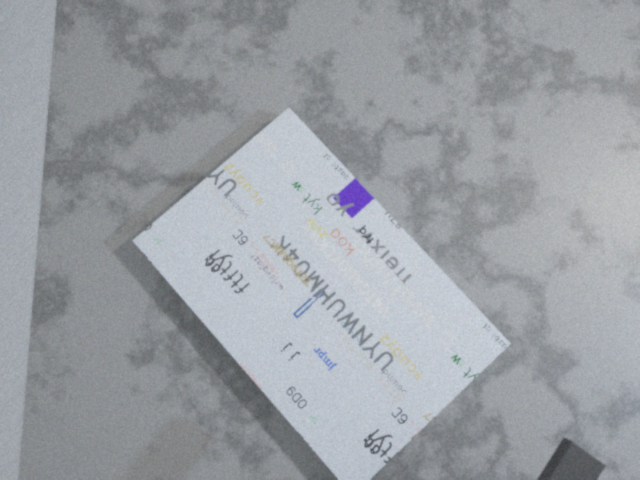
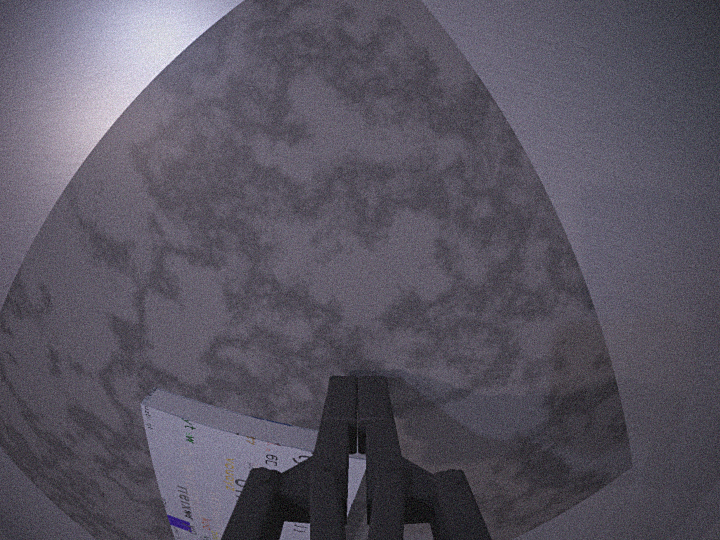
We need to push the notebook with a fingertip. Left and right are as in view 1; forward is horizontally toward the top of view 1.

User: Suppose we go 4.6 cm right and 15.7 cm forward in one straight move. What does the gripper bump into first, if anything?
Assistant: The notebook
